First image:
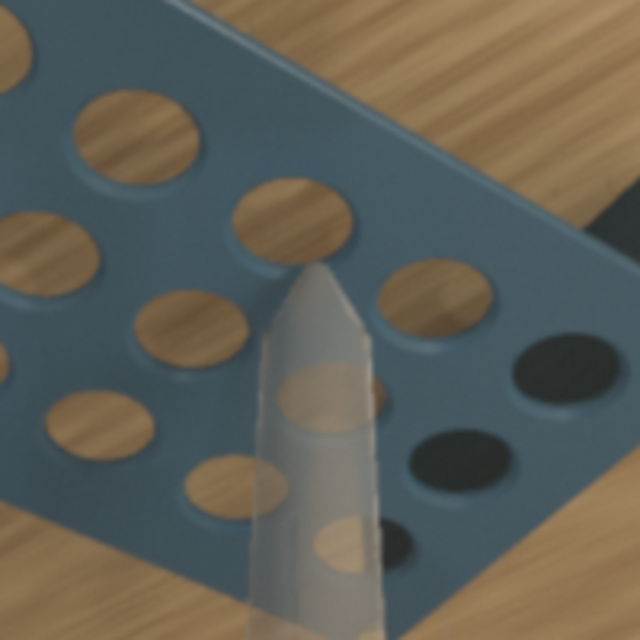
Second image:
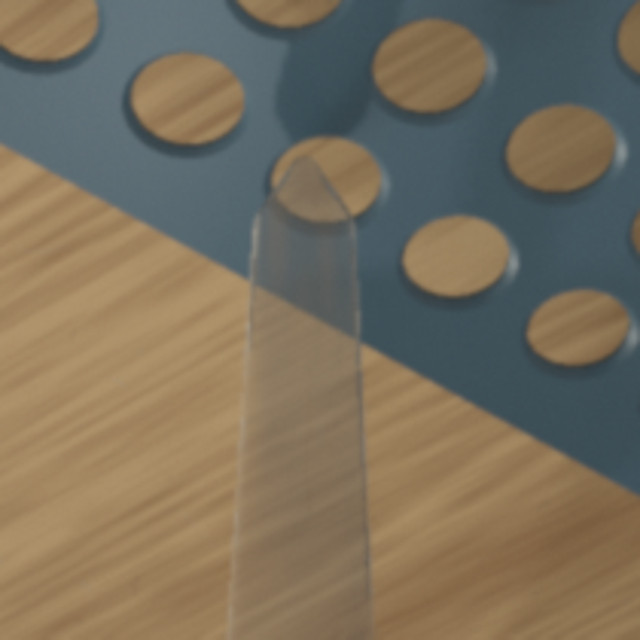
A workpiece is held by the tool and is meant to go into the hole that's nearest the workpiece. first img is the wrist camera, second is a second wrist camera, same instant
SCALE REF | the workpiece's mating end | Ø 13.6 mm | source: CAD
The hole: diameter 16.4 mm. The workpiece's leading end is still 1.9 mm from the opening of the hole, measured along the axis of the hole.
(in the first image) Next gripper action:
Shift the workpiece 3 mm left and 6 mm toward the camera. Then push it straight in.
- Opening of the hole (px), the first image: (292, 230)
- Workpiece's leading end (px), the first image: (316, 271)
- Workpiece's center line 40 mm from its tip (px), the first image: (315, 565)
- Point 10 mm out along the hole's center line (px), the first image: (290, 288)
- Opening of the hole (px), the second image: (326, 187)
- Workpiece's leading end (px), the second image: (304, 164)
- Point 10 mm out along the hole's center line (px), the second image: (327, 239)
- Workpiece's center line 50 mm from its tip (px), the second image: (302, 513)
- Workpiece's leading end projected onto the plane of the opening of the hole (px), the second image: (304, 155)
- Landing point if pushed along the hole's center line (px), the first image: (316, 261)
